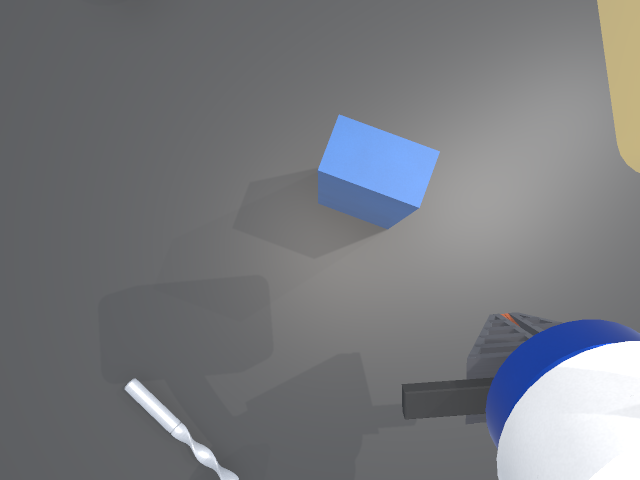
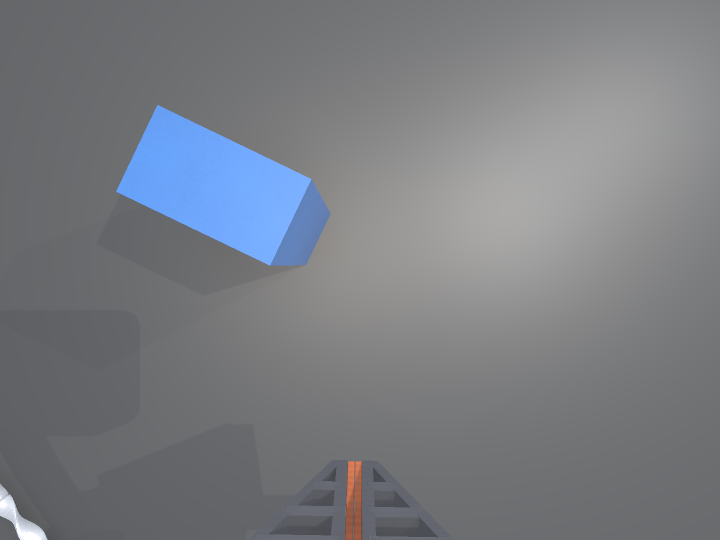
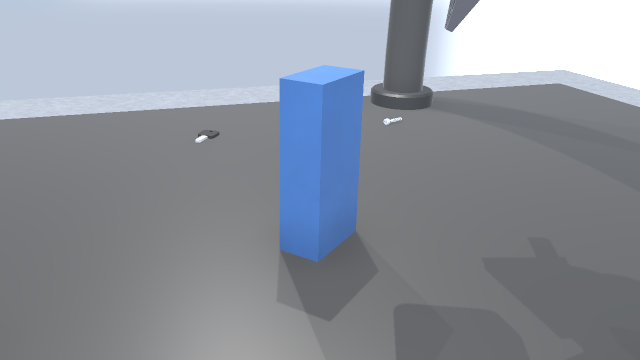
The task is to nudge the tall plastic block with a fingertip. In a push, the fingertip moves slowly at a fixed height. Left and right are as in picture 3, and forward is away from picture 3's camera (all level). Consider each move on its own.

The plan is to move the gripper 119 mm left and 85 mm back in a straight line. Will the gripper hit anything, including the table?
No

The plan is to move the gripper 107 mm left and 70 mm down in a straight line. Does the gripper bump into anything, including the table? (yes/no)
yes

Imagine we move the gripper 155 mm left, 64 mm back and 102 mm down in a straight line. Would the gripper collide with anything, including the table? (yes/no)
yes

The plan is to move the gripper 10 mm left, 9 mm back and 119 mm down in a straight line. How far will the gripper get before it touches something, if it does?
All the way

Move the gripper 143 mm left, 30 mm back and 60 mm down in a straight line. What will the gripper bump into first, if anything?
The tall plastic block
